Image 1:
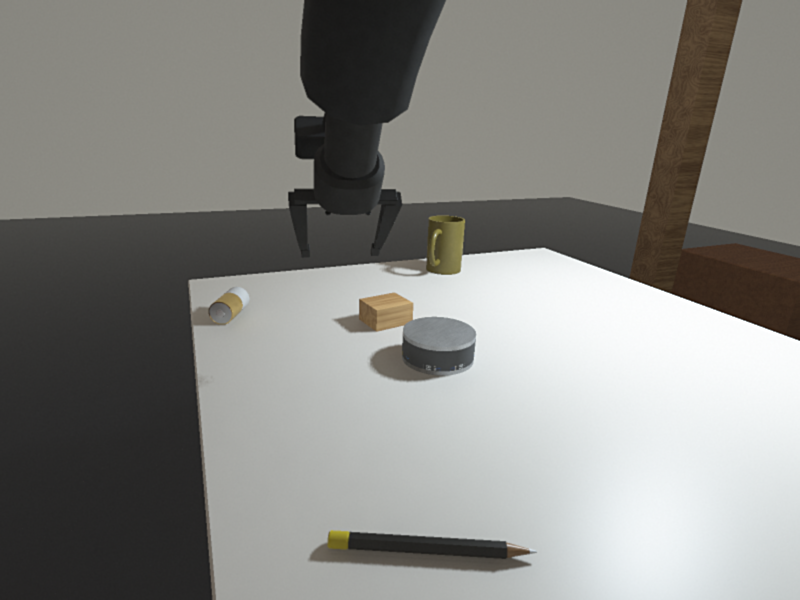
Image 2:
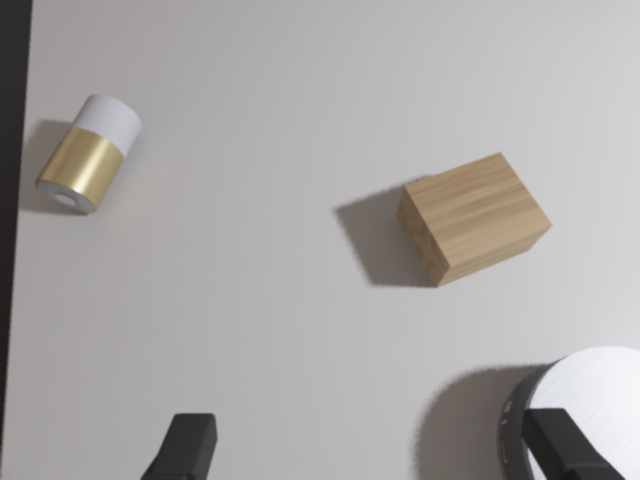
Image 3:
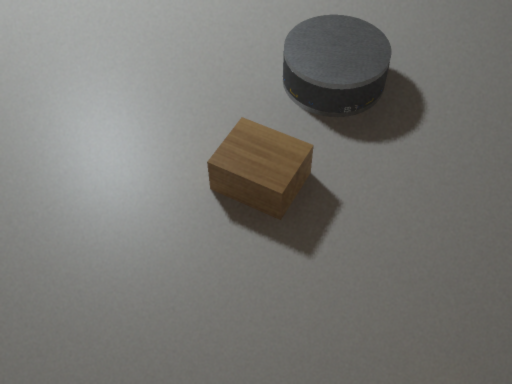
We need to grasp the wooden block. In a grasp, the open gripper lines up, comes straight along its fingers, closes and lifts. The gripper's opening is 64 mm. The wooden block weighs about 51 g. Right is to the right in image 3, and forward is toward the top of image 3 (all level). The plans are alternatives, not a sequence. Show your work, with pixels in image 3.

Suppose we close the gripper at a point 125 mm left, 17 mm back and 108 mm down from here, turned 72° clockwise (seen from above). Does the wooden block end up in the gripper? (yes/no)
Open fingertips: (241, 195) and (289, 136)
Their height above the table: 19 mm
Way in: clear.
The fingers overlap it by 18 mm from their tips.
Width at the pads: 48 mm
Once gripped, the pads press on it head-on.
Weight: about 51 g
Center of mass: (260, 167)
The pads can hold that.
Answer: yes

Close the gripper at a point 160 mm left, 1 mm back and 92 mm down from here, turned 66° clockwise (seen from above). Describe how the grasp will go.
Open fingertips: (192, 164) and (236, 103)
Their height above the table: 36 mm
Way in: clear.
Between the pads: nothing. They close 5 mm to the side of it.
Answer: The fingers miss it, and close on air.

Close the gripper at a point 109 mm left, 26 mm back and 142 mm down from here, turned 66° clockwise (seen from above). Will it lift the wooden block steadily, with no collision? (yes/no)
Open fingertips: (268, 236) and (303, 173)
Their height above the table: -14 mm
Way in: a finger hits the table at (332, 162).
Answer: no

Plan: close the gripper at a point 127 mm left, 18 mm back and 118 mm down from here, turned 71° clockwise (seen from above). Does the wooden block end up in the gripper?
Open fingertips: (239, 204) and (285, 145)
Their height above the table: 10 mm
Way in: clear.
The fingers overlap it by 32 mm from their tips.
Width at the pads: 48 mm
Once gripped, the pads press on it head-on.
Weight: about 51 g
Center of mass: (260, 167)
The pads can hold that.
Answer: Yes

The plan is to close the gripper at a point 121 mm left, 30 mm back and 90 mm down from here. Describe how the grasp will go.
Open fingertips: (241, 135) and (304, 191)
Their height above the table: 38 mm
Way in: clear.
Between the pads: nothing. They close 8 mm short of it.
Answer: The fingers miss it, and close on air.

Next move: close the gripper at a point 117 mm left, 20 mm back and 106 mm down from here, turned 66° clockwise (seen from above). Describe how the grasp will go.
Open fingertips: (256, 198) and (295, 135)
Their height above the table: 22 mm
Way in: clear.
The fingers overlap it by 15 mm from their tips.
Width at the pads: 48 mm
Once gripped, the pads press on it head-on.
Weight: about 51 g
Center of mass: (260, 167)
The pads can hold that.
Answer: It's held firmly, and lifts cleanly.
